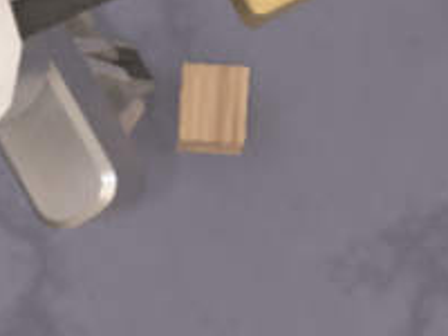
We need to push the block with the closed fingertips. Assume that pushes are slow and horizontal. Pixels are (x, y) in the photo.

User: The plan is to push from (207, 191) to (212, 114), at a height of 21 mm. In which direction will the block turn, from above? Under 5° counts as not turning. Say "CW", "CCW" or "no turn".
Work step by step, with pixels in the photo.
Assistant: In the photo, it goes mostly up.
The center of mass is at (212, 109).
The push's line passes through the center of mass.
Pushing up, through the center of mass, slides it with almost no turn.
Answer: no turn
